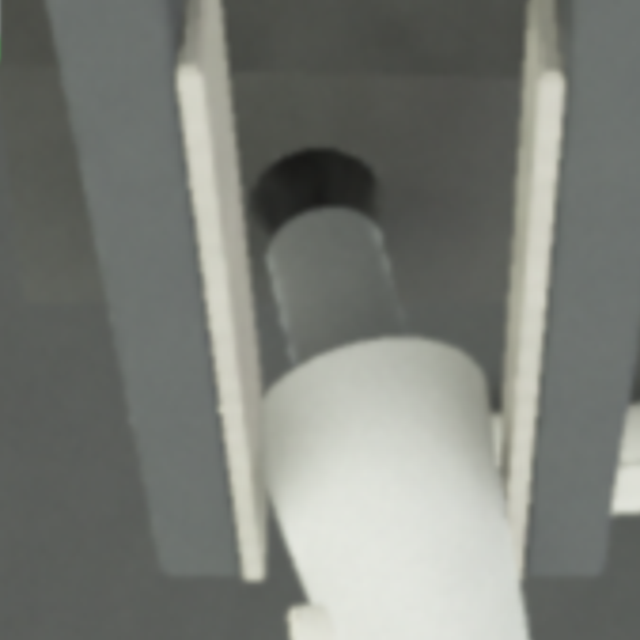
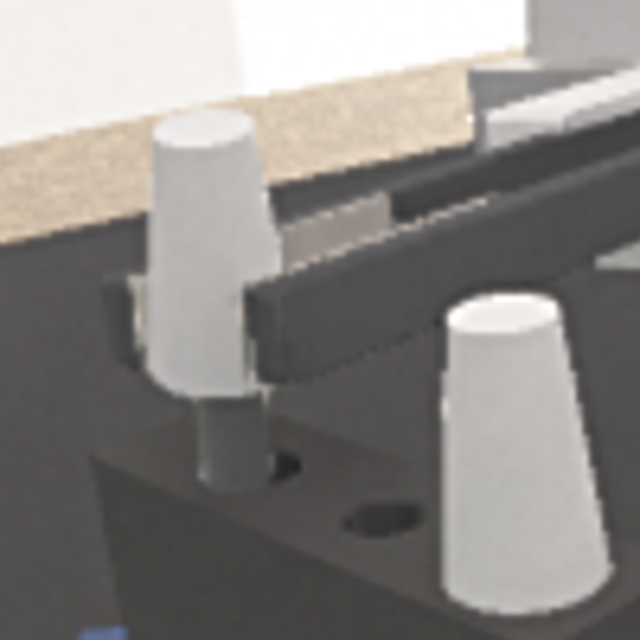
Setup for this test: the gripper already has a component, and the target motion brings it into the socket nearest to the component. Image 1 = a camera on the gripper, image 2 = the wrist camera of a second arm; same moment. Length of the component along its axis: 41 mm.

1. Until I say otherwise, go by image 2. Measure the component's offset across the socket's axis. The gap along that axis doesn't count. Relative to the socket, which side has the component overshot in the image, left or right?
Left
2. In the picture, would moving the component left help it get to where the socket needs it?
No
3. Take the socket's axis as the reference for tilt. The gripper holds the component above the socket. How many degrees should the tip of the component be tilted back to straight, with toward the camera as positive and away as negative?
+8°
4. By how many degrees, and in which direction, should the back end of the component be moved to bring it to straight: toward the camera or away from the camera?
8°, away from the camera
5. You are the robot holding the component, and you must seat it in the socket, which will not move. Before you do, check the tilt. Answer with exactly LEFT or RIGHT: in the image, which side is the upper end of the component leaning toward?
RIGHT
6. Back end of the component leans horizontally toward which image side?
Right
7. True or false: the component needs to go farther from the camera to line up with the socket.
True
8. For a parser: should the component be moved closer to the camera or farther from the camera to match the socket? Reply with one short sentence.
It should be moved farther from the camera.
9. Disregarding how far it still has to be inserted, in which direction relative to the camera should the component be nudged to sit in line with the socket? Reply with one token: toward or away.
away
